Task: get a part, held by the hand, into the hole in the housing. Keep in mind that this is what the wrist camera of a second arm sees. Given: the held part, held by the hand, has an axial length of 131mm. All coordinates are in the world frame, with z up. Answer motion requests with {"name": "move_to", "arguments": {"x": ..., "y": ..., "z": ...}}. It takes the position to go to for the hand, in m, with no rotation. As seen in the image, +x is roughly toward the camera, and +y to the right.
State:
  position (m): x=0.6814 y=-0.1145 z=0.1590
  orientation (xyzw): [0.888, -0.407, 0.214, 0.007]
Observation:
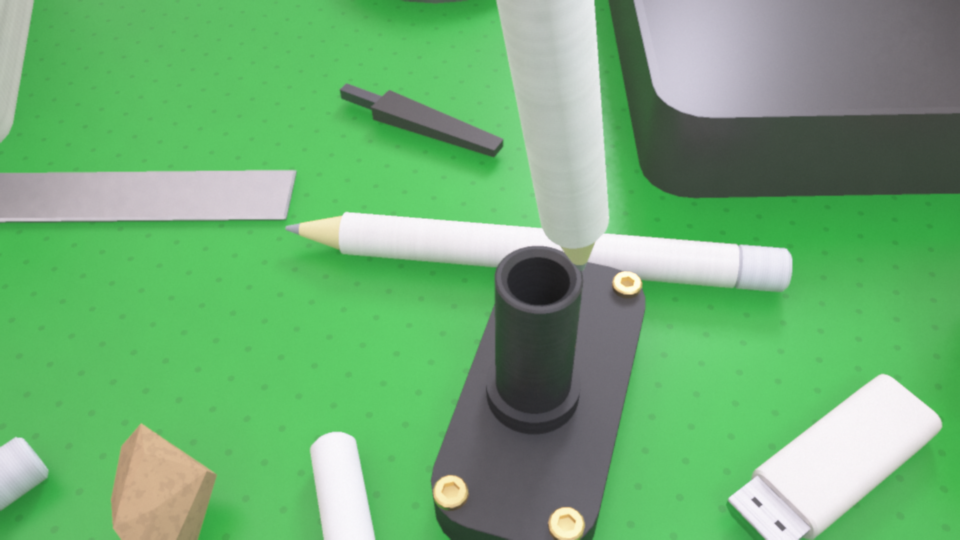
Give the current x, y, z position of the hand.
x=0.6814 y=-0.1145 z=0.1590
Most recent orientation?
[0.888, -0.407, 0.214, 0.007]
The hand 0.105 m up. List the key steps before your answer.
Now at x=0.6814 y=-0.1145 z=0.1590
Move by x=0.0000 y=0.0000 z=0.1050
x: 0.6814 + 0.0000 = 0.6814
y: -0.1145 + 0.0000 = -0.1145
z: 0.1590 + 0.1050 = 0.2640
Final answer: {"name": "move_to", "arguments": {"x": 0.6814, "y": -0.1145, "z": 0.2640}}
